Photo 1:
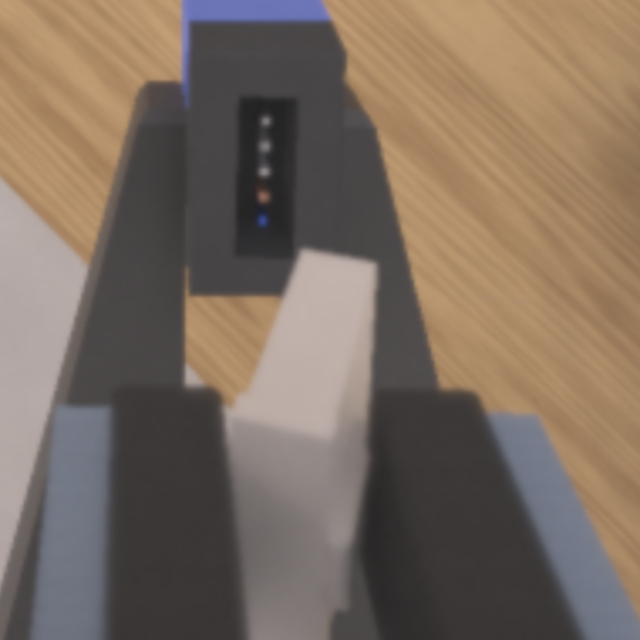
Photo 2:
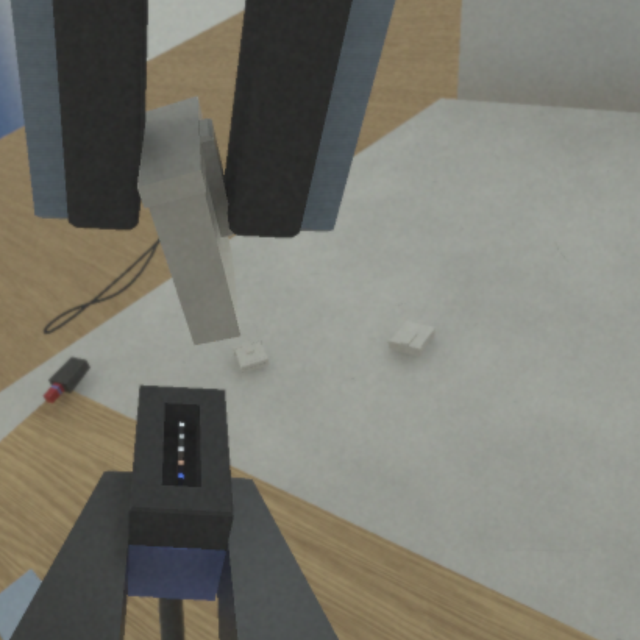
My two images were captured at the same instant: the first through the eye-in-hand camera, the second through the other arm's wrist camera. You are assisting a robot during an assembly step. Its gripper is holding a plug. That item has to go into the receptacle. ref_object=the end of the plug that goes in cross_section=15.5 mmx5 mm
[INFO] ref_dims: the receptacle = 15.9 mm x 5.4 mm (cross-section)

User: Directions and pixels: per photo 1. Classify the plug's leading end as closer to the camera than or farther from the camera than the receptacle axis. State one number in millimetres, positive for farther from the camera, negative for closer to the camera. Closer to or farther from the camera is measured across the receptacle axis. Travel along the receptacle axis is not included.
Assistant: +0.9

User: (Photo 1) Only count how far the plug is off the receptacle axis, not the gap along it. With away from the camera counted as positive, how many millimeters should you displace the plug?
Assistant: -0.9 mm

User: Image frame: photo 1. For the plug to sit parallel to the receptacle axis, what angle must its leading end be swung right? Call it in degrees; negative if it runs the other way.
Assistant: -18.5

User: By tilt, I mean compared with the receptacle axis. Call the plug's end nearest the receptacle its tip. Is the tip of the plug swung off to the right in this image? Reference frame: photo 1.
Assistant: Yes.

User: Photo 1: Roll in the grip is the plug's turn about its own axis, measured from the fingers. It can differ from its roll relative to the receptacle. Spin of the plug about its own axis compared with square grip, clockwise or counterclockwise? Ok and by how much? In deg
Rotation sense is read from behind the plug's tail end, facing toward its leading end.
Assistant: counterclockwise, 0.3 degrees
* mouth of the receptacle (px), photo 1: (266, 178)
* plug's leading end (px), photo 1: (335, 353)
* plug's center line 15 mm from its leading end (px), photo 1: (291, 507)
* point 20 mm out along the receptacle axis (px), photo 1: (294, 304)
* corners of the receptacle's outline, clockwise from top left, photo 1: (238, 96), (298, 97), (292, 258), (234, 258)
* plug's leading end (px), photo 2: (215, 299)
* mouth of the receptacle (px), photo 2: (182, 442)
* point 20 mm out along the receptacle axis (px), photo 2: (193, 333)
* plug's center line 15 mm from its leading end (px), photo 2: (181, 178)
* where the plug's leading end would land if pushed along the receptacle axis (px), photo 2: (196, 445)
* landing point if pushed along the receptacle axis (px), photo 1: (289, 183)

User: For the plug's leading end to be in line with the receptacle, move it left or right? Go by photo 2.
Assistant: left

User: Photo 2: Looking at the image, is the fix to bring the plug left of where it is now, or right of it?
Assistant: The fix is to bring it left.
